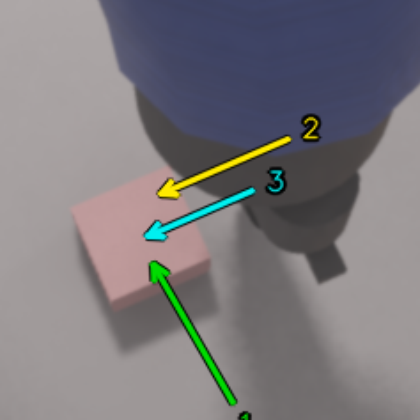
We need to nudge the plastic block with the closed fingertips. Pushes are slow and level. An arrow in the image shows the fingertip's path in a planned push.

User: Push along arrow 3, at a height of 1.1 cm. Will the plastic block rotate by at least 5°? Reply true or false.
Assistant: false

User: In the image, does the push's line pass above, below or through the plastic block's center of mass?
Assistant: Through it

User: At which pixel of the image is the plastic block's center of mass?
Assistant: [141, 239]

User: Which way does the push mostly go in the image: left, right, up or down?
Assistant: left

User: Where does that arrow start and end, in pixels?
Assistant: From [252, 190] to [147, 236]
